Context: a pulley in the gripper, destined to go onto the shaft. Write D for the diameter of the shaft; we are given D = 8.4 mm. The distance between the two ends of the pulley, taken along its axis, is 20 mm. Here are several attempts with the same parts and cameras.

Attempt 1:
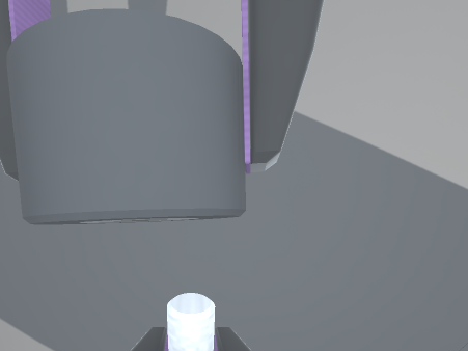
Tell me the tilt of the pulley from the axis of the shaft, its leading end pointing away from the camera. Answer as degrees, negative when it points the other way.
-18
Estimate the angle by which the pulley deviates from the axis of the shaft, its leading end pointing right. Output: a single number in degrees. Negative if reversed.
1
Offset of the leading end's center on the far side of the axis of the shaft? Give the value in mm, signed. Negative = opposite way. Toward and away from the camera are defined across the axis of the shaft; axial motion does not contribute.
1.0
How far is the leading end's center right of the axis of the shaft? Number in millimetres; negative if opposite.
-7.7
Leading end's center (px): (140, 220)
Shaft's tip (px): (190, 302)

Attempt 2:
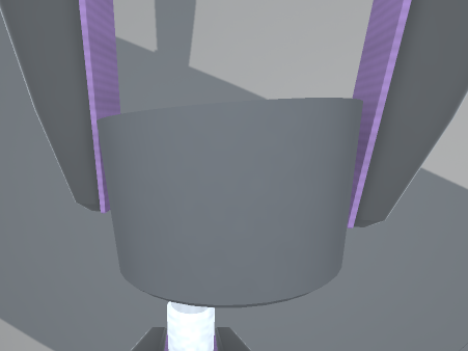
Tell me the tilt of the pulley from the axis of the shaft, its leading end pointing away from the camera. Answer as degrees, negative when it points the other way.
-2
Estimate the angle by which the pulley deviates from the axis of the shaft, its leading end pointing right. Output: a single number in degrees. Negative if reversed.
4
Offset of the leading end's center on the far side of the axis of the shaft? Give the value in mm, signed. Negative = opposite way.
-1.8
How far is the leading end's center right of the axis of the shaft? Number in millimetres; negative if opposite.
5.5
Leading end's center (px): (226, 257)
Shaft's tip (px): (190, 302)

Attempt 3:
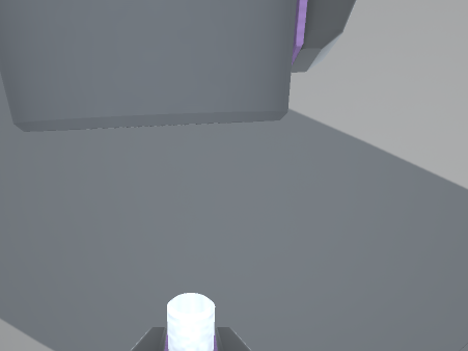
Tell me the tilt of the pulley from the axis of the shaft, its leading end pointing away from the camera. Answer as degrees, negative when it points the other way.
0
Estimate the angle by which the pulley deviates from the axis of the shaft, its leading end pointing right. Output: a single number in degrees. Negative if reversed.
2
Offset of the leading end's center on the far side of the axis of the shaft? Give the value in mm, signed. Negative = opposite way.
-2.6
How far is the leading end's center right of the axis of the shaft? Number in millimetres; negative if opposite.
-4.6
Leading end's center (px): (156, 126)
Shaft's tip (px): (190, 302)

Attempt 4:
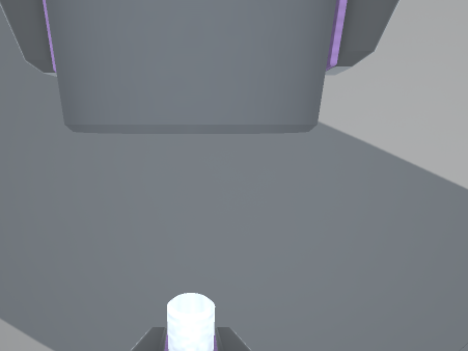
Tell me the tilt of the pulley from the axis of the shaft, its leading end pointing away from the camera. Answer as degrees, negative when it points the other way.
0
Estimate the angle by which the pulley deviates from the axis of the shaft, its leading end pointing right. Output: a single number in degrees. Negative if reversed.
0
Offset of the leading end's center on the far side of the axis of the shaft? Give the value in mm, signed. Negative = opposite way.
0.0
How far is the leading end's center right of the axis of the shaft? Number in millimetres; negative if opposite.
0.0
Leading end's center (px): (190, 130)
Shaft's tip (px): (190, 302)

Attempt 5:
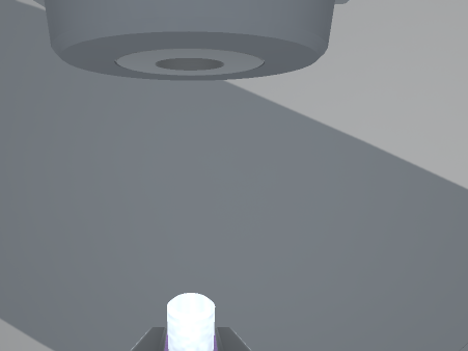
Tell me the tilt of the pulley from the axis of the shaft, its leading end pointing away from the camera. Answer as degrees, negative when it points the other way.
0
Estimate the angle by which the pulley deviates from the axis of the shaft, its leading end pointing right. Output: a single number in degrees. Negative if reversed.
0
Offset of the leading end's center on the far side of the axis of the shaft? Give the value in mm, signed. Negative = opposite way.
0.0
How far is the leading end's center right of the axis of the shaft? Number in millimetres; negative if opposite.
-0.2
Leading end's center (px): (189, 64)
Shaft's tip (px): (190, 302)

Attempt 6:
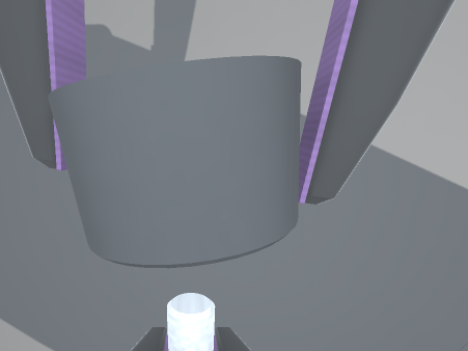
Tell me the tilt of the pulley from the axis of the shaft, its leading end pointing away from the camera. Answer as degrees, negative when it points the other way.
0
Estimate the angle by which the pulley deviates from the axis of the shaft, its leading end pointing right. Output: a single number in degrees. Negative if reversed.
7
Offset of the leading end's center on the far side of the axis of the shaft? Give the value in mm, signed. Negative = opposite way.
1.6
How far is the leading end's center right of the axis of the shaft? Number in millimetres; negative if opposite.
0.1
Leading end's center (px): (191, 226)
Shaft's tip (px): (190, 302)

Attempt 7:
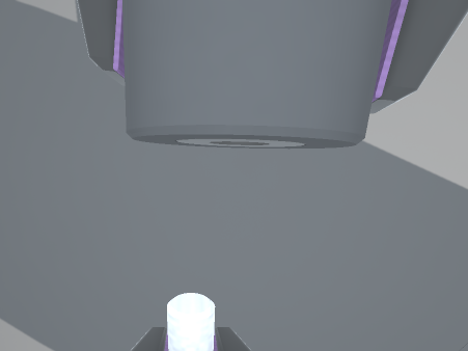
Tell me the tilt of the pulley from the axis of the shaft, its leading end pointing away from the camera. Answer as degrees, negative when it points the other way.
-6
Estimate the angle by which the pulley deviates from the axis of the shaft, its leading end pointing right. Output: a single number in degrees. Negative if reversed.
-1
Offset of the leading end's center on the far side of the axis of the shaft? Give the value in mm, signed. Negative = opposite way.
2.6
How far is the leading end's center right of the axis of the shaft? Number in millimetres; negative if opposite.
6.8
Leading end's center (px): (239, 143)
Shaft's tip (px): (190, 302)

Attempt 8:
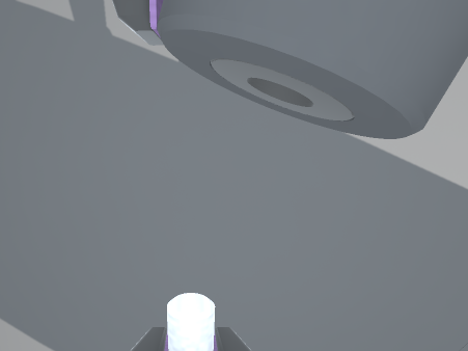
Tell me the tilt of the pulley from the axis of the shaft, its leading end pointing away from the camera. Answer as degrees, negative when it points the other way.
-3
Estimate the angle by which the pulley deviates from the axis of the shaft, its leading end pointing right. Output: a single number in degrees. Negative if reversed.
-20
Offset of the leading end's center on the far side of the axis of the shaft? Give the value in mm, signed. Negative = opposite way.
-1.2
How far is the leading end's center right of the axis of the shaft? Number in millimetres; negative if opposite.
11.2
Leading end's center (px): (279, 92)
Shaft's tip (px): (190, 302)
